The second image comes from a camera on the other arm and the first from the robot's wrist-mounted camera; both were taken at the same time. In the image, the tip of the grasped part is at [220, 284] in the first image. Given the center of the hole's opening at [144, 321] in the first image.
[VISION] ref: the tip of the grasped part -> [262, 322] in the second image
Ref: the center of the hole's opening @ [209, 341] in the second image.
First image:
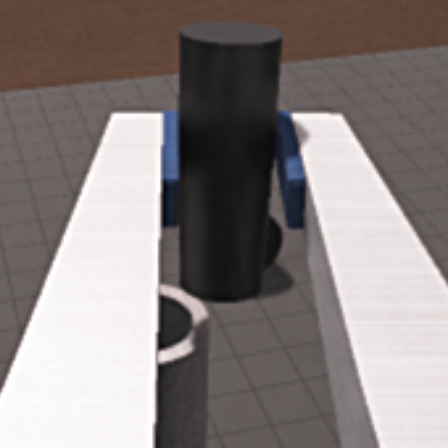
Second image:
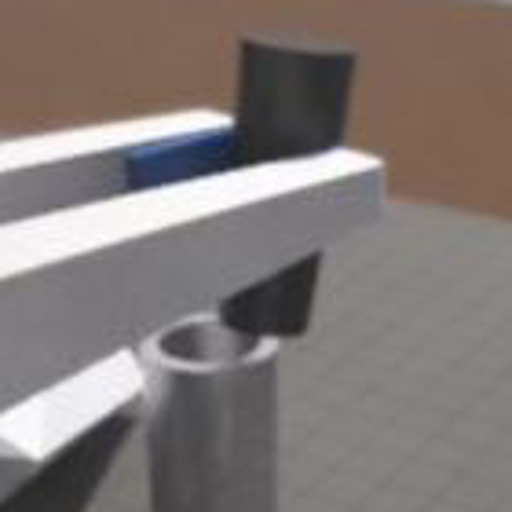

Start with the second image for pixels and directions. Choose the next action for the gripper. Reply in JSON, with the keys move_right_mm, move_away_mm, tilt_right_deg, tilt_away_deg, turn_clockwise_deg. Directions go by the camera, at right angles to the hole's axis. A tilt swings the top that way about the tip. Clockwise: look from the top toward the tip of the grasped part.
{"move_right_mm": -6.9, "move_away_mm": 8.0, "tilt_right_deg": -8, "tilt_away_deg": -5, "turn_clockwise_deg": 0}
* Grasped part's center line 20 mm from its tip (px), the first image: [226, 144]
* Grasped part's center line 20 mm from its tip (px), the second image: [282, 169]
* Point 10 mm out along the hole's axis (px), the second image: [206, 271]
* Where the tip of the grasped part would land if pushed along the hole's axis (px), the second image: [263, 365]
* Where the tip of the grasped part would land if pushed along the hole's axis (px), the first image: [219, 321]
